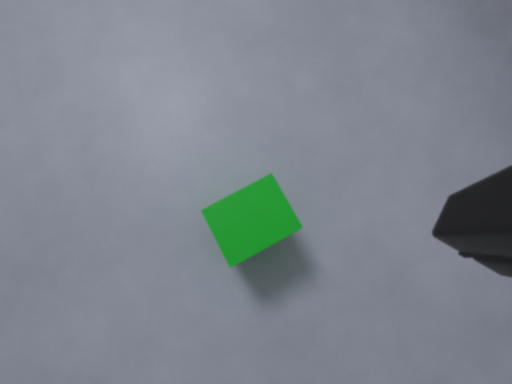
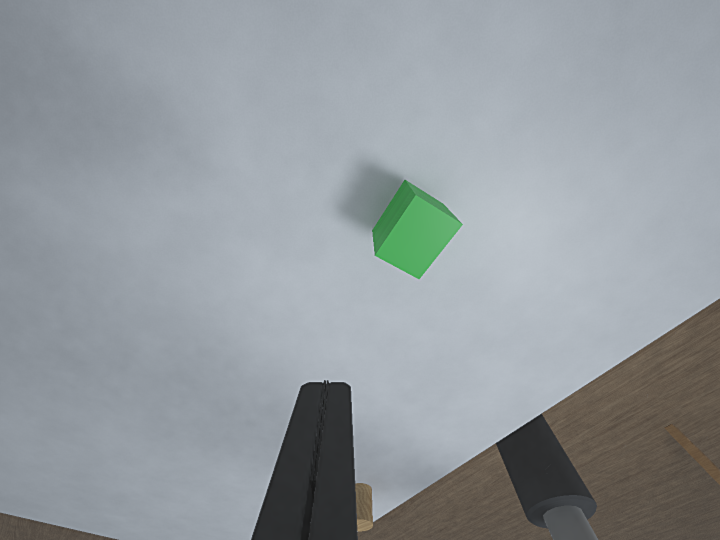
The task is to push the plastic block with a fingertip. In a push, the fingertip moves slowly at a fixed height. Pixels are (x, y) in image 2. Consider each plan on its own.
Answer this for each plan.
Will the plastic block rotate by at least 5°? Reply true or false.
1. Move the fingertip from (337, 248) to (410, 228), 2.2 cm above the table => true
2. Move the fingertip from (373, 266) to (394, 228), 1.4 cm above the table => true
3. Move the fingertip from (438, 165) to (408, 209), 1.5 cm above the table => true
